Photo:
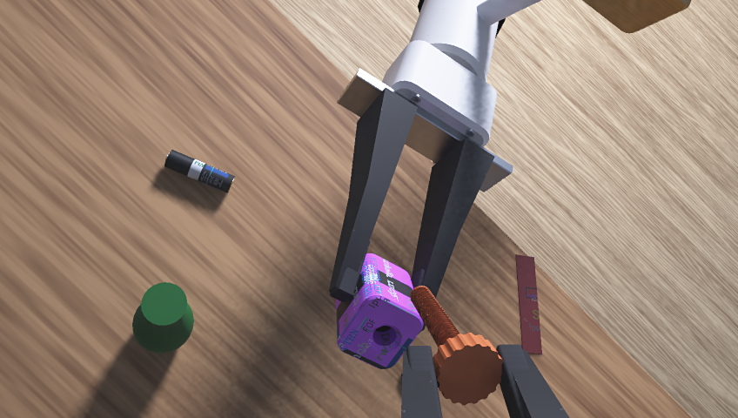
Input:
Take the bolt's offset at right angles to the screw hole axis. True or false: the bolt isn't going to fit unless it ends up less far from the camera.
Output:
False
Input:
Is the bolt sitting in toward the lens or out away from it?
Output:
in
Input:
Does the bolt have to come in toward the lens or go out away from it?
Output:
out
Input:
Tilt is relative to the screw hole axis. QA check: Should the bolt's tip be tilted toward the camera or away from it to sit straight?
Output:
The tip should be tilted 3.4° toward the camera.
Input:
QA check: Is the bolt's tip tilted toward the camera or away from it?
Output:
The tip is tilted 3.4° away from the camera.
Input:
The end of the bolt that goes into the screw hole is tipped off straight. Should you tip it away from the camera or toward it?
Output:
toward
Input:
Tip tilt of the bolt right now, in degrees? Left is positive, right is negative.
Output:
+7.3°
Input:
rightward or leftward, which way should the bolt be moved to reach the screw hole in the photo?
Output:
leftward
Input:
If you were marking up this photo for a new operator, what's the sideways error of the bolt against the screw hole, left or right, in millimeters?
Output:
Right, 16.6 mm
